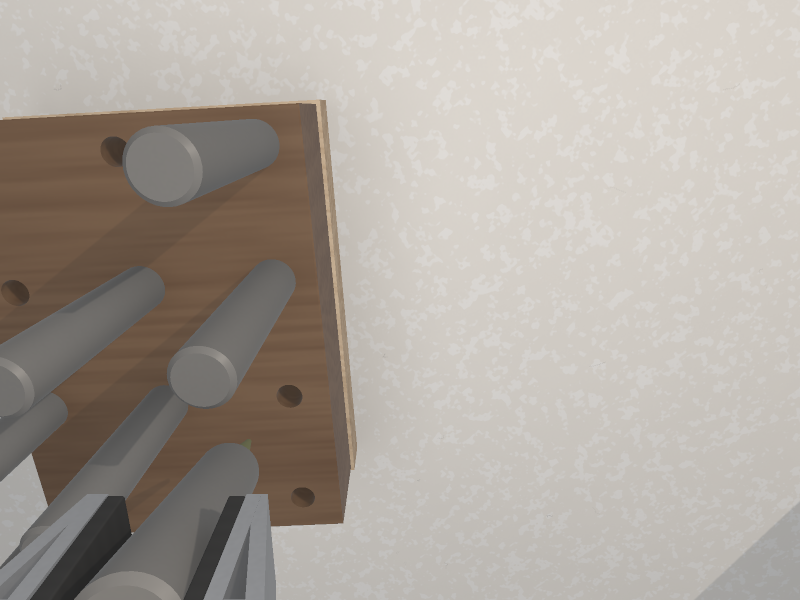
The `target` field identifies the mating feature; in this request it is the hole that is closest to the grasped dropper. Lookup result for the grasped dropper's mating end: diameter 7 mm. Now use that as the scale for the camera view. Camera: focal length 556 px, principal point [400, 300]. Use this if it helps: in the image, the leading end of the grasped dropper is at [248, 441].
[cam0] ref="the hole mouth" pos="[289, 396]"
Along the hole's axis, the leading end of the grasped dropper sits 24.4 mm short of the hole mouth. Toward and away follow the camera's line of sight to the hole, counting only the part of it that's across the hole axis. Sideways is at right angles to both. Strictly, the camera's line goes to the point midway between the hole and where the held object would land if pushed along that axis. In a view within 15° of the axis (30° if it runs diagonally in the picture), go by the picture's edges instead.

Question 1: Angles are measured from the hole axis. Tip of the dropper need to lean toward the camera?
Yes
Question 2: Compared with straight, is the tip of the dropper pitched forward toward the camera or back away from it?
The tip is pitched back away from the camera.
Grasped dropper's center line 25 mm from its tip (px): [232, 467]
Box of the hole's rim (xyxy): [276, 384, 302, 407]
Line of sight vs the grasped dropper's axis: 14 degrees
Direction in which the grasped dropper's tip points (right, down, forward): [-0.13, 0.03, 0.99]
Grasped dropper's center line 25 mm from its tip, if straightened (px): [219, 505]
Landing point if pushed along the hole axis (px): [269, 396]
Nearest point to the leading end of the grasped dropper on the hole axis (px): [272, 441]
